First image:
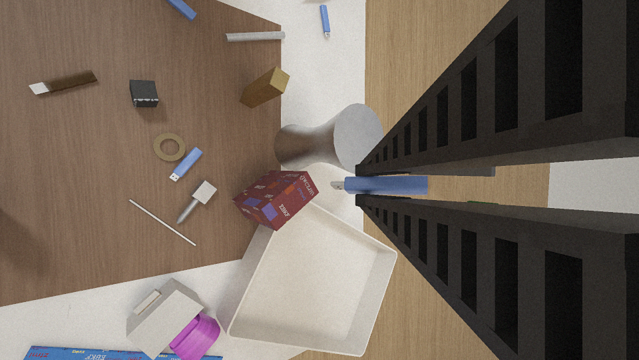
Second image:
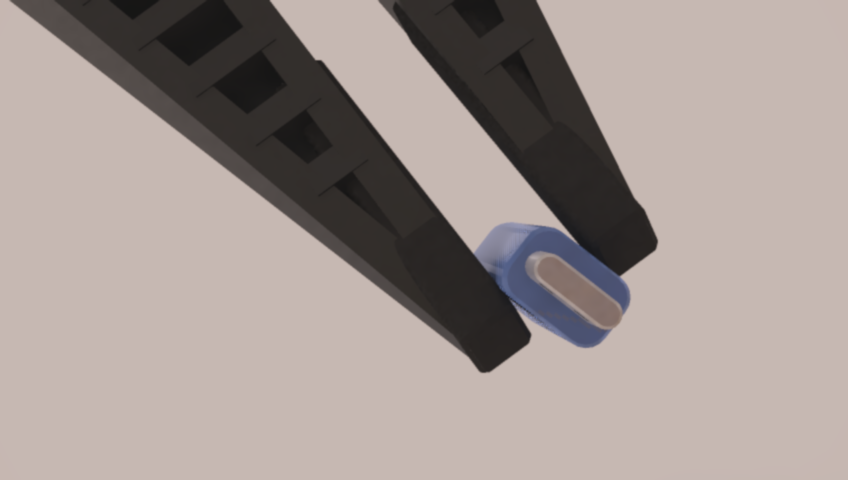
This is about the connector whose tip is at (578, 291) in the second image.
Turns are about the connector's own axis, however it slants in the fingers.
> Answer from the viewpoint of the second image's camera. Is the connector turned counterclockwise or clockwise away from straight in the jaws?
Counterclockwise
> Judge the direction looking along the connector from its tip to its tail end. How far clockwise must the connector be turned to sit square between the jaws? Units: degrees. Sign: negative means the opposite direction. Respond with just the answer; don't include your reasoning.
16
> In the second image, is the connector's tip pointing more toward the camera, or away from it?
Toward
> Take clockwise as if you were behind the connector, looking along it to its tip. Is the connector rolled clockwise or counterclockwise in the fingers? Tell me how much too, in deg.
Clockwise, 16°
